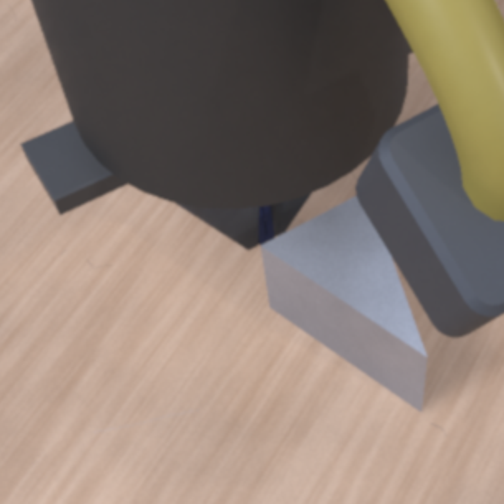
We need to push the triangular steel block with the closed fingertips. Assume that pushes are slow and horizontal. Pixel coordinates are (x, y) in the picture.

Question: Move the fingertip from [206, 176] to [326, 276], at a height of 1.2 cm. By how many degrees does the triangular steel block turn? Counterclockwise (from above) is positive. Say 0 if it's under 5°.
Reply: 0
